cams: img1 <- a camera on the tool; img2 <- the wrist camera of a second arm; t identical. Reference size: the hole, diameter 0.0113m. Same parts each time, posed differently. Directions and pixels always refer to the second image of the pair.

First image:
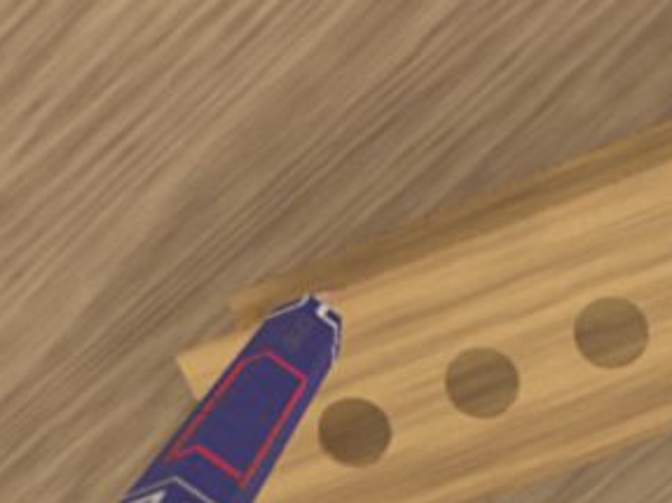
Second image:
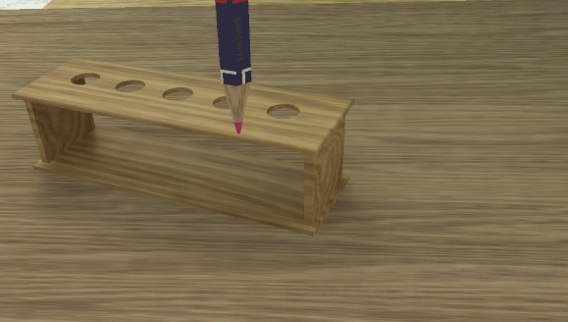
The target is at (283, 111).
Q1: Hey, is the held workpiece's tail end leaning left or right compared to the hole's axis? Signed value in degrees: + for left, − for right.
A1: -0.6
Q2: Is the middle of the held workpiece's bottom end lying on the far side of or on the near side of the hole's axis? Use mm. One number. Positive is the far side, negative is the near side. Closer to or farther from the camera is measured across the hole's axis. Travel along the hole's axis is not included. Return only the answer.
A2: -16.6
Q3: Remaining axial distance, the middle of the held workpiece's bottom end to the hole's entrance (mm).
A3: 1.3 mm

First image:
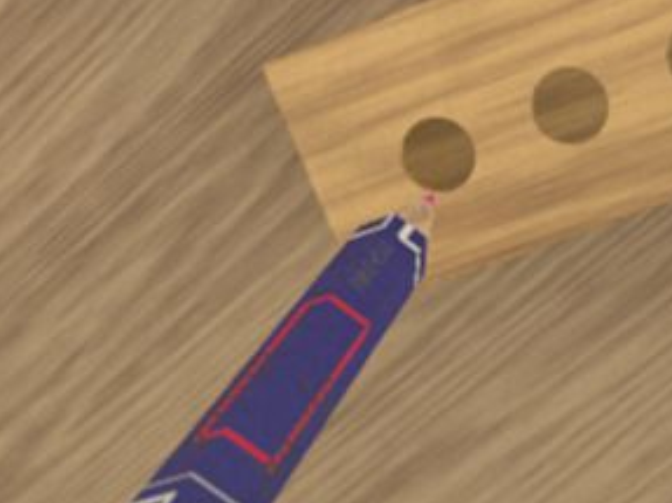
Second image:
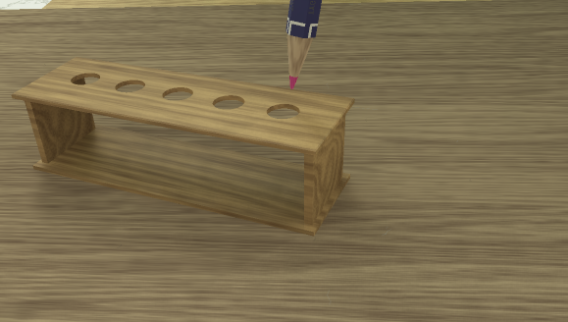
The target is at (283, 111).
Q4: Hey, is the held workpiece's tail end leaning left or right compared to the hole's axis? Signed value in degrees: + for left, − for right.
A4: -9.4
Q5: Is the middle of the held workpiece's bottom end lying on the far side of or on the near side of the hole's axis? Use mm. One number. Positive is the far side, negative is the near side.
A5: 3.9
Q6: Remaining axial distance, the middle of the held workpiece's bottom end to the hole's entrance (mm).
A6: 6.4 mm

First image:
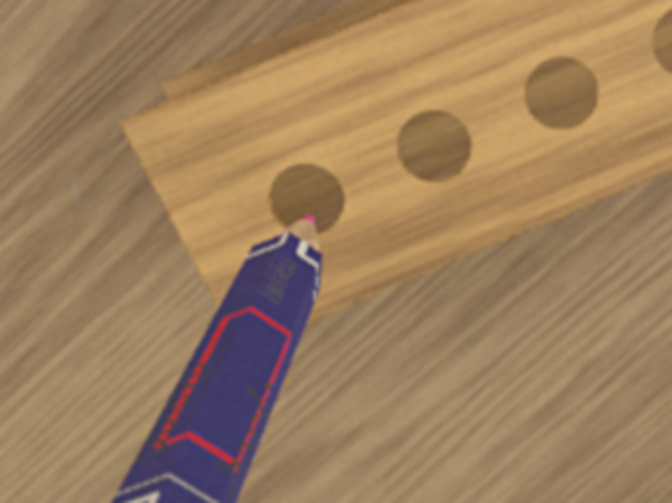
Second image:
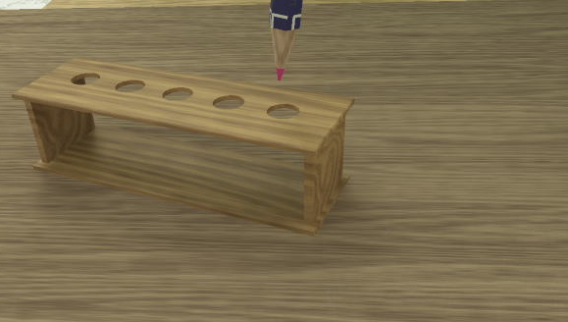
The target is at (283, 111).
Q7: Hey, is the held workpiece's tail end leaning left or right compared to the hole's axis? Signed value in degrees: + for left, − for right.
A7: -6.1
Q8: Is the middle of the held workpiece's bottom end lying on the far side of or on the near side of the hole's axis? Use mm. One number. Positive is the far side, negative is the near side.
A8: 0.9
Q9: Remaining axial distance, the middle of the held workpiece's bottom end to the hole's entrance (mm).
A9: 10.9 mm
